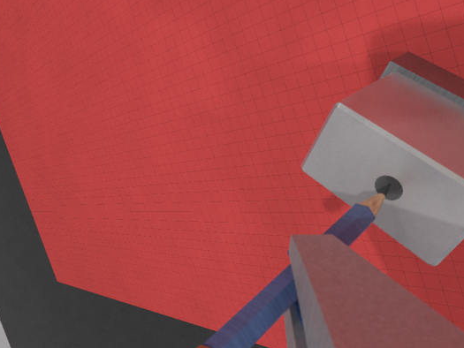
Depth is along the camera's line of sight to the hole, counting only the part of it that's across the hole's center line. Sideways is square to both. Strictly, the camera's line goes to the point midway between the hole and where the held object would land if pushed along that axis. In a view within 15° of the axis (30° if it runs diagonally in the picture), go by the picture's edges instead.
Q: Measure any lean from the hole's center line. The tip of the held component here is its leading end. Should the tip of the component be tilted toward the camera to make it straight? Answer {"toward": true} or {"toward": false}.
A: {"toward": false}
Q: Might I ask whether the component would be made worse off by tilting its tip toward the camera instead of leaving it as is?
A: Yes
